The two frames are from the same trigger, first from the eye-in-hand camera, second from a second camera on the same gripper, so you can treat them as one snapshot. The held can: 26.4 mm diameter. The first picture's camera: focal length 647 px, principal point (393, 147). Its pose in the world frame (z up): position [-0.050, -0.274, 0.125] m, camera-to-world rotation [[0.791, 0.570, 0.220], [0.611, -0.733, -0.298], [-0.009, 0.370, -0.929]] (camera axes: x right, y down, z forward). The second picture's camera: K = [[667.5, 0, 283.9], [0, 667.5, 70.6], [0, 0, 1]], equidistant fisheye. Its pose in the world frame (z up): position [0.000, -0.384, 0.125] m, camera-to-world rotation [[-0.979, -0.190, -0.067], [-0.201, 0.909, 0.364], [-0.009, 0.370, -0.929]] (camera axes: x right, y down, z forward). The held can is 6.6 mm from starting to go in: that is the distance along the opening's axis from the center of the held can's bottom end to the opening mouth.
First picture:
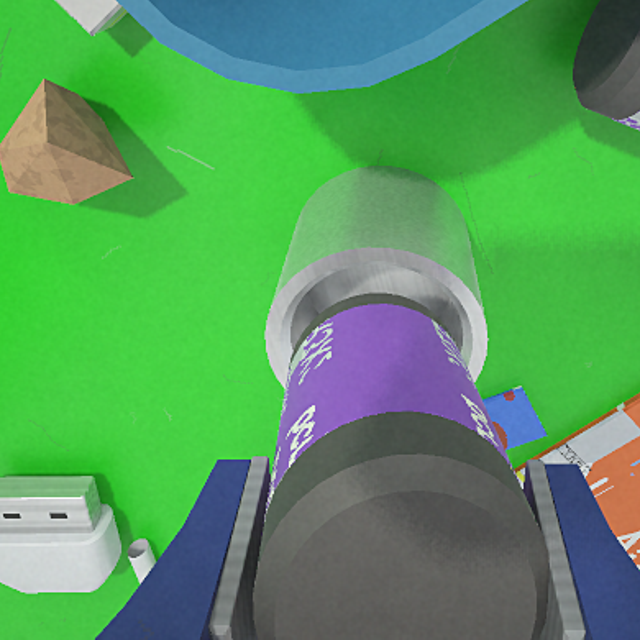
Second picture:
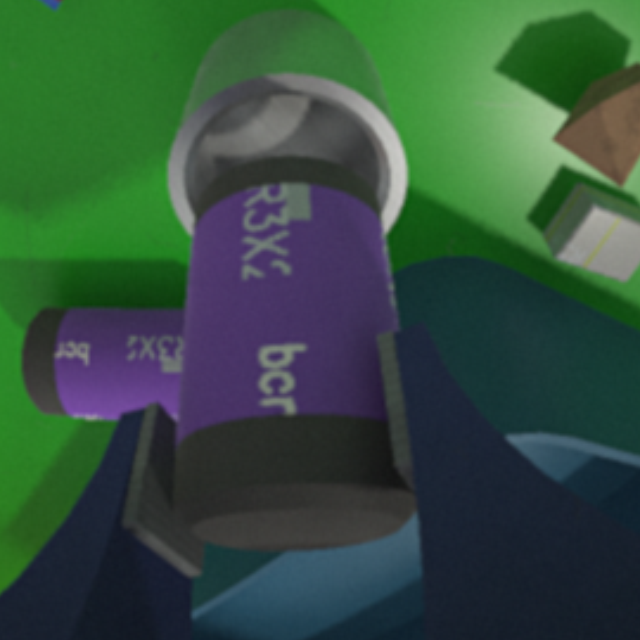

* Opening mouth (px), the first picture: (376, 344)
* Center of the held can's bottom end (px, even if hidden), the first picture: (374, 371)
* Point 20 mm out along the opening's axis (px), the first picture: (371, 439)
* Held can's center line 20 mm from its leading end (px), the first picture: (384, 442)
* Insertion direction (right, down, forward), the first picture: [0.01, -0.37, 0.93]
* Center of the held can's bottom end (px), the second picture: (287, 209)
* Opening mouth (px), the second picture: (287, 185)
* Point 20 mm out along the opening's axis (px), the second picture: (286, 266)
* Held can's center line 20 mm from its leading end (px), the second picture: (291, 330)
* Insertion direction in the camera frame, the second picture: [0.01, -0.37, 0.93]
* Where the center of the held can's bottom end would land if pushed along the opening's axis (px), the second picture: (287, 185)
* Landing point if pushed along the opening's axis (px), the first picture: (376, 343)
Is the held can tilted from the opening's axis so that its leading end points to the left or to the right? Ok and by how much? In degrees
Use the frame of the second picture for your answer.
1.8° left
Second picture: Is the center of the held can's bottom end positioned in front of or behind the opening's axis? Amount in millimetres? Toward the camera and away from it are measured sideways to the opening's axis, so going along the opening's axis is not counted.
0.1 mm behind
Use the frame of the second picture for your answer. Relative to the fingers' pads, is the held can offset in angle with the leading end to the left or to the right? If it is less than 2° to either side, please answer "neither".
Right
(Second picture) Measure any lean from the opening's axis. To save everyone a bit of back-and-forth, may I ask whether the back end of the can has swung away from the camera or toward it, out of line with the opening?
Away
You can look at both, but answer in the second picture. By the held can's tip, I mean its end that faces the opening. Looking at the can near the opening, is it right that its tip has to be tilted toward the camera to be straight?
No
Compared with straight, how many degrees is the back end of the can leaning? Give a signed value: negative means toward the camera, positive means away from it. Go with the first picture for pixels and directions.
-15.9°
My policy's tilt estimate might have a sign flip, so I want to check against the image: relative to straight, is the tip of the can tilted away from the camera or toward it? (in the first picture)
The tip is tilted away from the camera.
